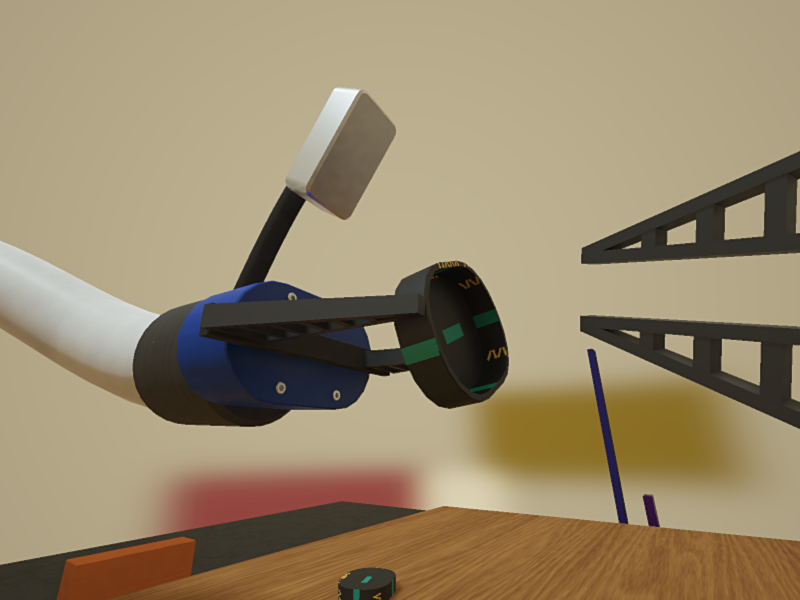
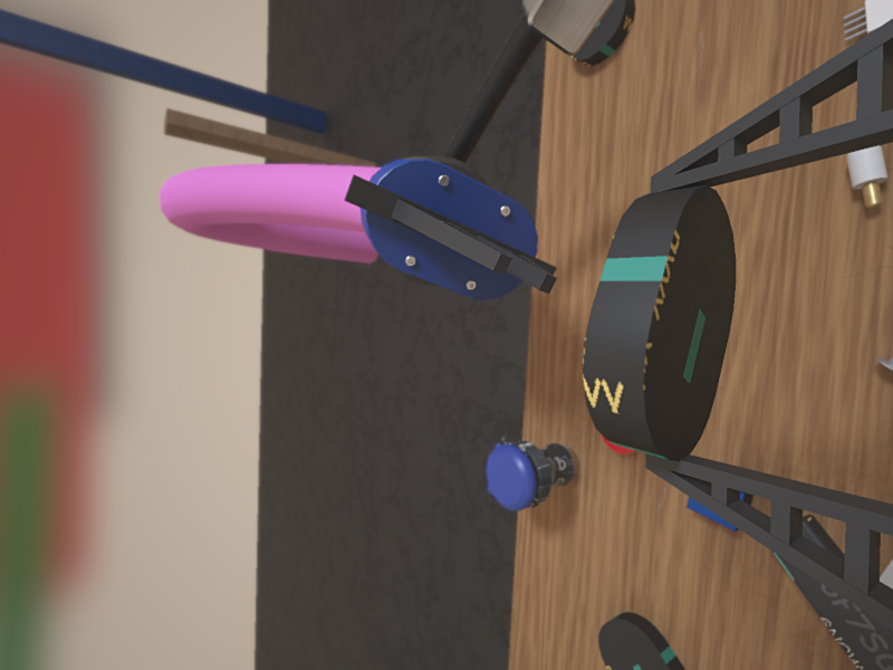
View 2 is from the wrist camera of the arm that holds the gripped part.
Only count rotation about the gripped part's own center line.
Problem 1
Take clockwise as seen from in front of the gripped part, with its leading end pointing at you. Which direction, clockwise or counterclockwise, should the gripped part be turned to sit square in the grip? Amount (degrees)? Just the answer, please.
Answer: clockwise, 23.6°
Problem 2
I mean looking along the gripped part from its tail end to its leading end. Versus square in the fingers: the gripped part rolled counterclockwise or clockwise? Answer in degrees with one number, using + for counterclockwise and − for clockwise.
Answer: -23.6
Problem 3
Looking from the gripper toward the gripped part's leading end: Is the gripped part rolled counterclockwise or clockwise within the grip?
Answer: clockwise
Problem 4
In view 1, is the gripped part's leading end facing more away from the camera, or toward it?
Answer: toward
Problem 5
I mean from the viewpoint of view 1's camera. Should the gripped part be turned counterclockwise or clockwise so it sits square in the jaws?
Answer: clockwise
